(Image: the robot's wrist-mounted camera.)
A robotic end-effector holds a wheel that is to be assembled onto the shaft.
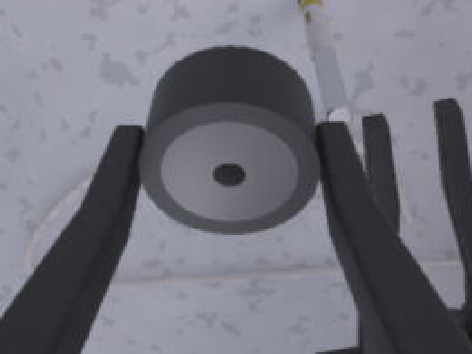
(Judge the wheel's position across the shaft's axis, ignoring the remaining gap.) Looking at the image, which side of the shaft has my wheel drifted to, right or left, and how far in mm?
Left, 25.0 mm

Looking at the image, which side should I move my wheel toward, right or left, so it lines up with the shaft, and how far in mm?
Right, 25.0 mm

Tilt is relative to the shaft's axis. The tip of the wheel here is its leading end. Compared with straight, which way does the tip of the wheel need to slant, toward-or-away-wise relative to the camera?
Away from the camera

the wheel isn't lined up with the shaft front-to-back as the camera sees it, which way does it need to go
back, away from the camera

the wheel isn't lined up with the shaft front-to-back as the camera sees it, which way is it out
forward, toward the camera

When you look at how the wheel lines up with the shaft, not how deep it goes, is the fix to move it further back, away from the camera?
Yes
